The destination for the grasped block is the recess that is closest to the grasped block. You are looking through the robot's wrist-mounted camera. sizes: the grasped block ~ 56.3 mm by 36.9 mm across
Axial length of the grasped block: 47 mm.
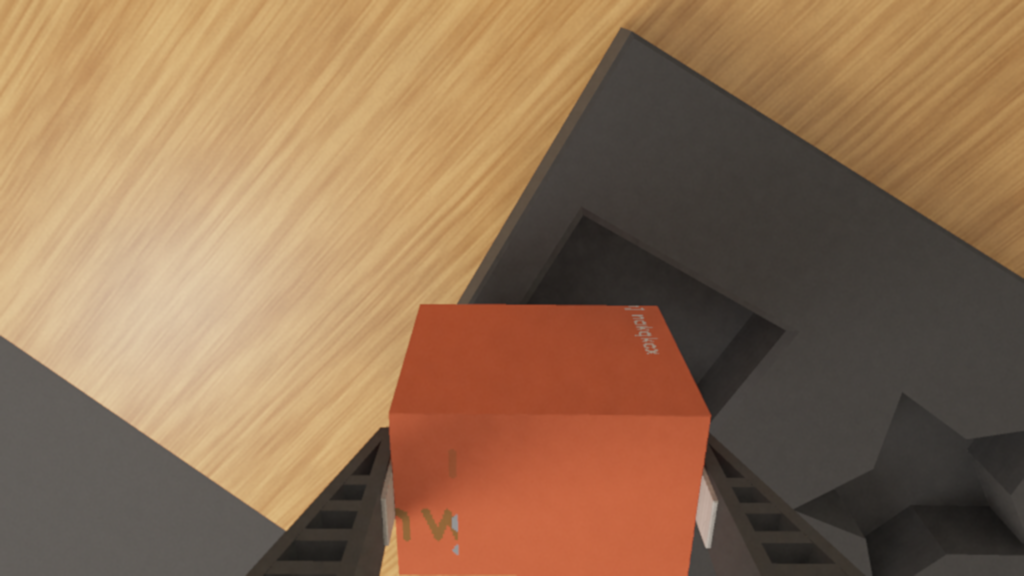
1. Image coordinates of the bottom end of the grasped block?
(536, 372)
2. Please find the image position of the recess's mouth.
(641, 343)
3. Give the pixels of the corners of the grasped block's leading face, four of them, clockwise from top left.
(420, 303), (657, 305), (643, 436), (425, 434)
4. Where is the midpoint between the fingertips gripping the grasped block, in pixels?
(543, 449)
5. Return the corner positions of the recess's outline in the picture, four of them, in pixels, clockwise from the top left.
(583, 217), (788, 334), (691, 452), (497, 351)
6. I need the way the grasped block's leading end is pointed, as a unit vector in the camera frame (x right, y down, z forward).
[-0.01, -0.39, 0.92]
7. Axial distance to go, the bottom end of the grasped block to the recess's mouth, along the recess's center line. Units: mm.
12.6 mm
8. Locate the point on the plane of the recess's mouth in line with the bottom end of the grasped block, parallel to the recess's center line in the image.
(536, 349)
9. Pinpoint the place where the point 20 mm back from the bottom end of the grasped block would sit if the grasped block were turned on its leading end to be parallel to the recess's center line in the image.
(536, 418)
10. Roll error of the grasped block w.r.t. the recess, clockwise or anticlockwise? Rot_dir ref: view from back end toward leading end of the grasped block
anticlockwise
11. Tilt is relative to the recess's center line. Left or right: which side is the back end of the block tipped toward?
Right
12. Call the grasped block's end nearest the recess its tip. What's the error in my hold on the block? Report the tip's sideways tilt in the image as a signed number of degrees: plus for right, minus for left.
-2°
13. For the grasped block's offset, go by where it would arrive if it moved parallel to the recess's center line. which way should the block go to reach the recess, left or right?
right
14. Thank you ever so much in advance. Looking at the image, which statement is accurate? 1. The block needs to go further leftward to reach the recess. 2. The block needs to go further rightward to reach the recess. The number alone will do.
2
